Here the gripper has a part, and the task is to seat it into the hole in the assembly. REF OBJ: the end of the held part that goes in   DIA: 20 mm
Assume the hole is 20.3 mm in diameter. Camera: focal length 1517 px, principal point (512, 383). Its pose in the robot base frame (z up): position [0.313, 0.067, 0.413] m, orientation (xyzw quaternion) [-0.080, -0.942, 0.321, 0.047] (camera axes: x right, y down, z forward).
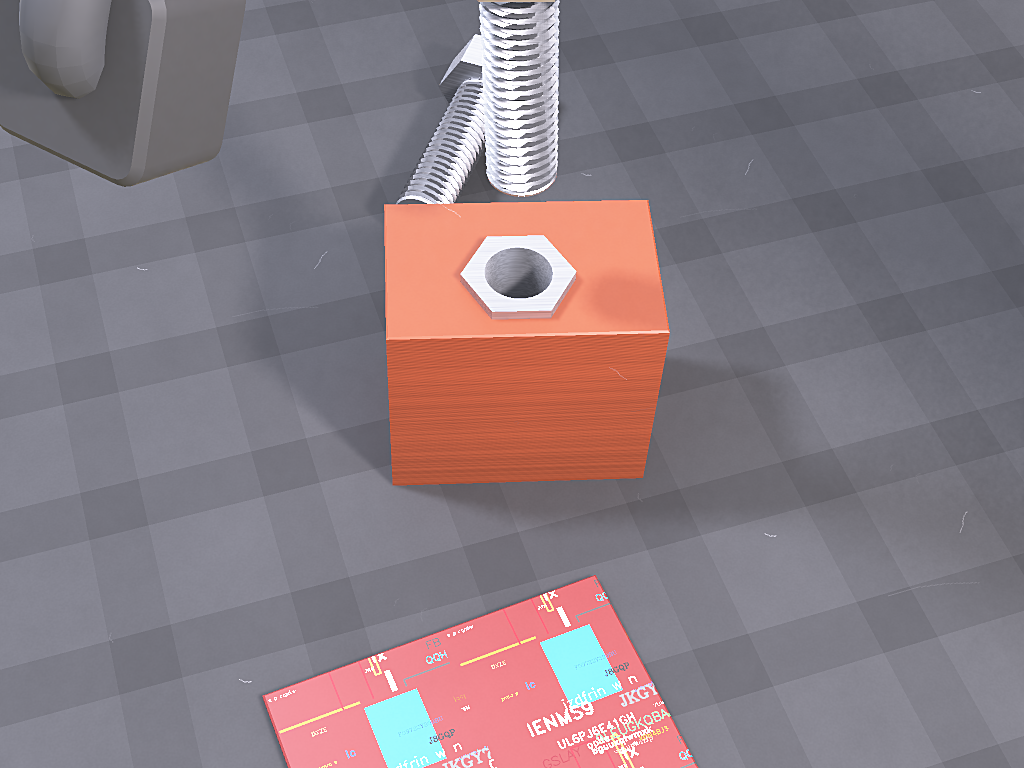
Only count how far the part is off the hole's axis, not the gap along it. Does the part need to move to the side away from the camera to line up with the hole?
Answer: No
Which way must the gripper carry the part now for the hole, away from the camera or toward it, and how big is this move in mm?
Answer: Toward the camera, 1.1 mm.
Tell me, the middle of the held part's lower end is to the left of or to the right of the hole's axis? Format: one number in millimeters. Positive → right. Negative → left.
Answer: -0.7
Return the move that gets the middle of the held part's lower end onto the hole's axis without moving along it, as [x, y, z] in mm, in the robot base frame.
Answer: [-0.4, 1.3, 0.0]
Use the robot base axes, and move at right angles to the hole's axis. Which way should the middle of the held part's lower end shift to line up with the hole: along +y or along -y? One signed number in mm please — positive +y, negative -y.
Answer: 1.3
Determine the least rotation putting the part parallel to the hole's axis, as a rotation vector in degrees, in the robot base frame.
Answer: [-2, -3, 0]
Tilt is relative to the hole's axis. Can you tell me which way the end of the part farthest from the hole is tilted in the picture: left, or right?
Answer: Left
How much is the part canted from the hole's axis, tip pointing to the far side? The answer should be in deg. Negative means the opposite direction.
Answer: -1
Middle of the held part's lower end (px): (522, 174)
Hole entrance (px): (518, 272)
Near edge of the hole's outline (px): (517, 298)
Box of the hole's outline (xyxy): [484, 247, 552, 298]
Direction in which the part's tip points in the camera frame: [0.02, 0.63, 0.77]
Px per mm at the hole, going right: 3.4
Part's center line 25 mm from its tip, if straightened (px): (526, 105)
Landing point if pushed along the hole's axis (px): (516, 269)
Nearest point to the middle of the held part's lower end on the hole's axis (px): (524, 177)
